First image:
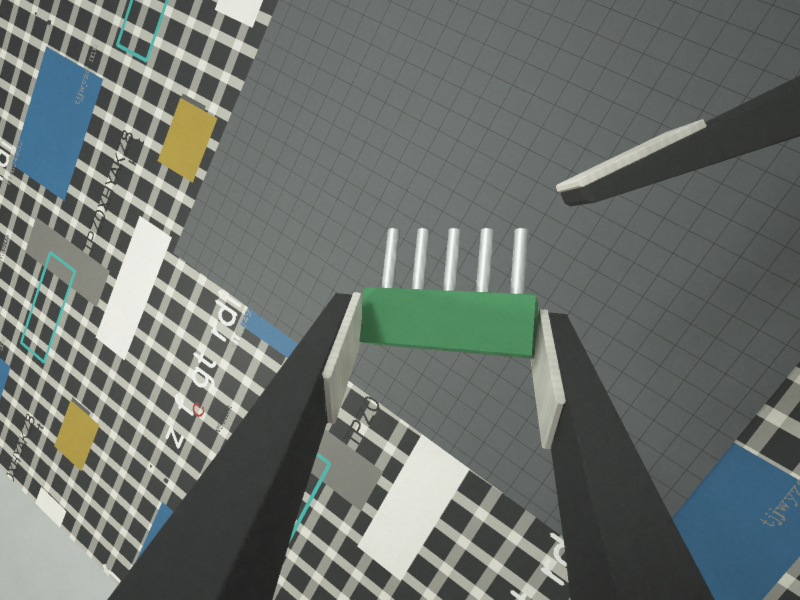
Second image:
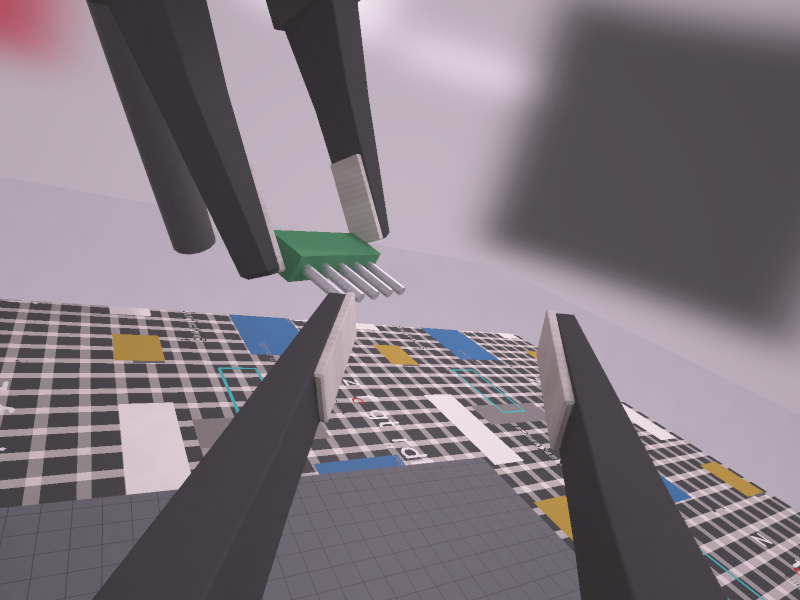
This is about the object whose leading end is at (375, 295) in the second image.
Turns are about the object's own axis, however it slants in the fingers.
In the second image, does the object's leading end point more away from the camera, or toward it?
toward
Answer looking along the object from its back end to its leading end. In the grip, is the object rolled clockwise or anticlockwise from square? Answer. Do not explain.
anticlockwise
